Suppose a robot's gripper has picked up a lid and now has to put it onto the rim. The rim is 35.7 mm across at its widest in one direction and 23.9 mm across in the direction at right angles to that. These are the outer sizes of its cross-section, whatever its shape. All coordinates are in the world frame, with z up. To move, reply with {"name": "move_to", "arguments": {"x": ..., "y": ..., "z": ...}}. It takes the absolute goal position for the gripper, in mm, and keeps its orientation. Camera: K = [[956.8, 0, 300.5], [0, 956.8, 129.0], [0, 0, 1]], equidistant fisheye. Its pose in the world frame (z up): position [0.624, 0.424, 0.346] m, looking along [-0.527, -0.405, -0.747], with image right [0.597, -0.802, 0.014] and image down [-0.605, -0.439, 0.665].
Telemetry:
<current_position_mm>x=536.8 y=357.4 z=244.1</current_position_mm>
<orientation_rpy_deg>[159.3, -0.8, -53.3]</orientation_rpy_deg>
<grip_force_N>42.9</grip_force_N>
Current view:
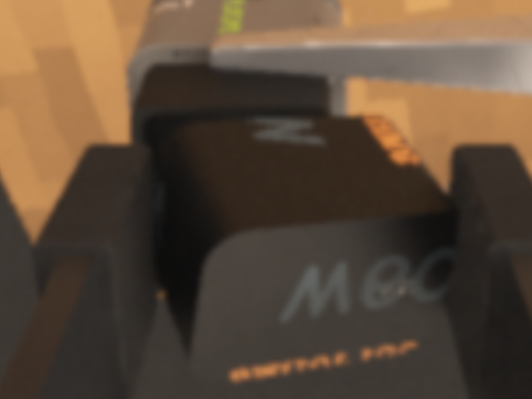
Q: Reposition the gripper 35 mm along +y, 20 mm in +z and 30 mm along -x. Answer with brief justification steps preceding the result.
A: Now at x=536.8 y=357.4 z=244.1
Move by x=-30.0 y=35.0 z=20.0
x: 536.8 - 30.0 = 506.8
y: 357.4 + 35.0 = 392.4
z: 244.1 + 20.0 = 264.1
Answer: {"name": "move_to", "arguments": {"x": 506.8, "y": 392.4, "z": 264.1}}
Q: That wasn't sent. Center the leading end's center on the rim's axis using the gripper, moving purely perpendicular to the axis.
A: {"name": "move_to", "arguments": {"x": 528.8, "y": 361.2, "z": 245.0}}
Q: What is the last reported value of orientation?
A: [159.3, -0.8, -53.3]
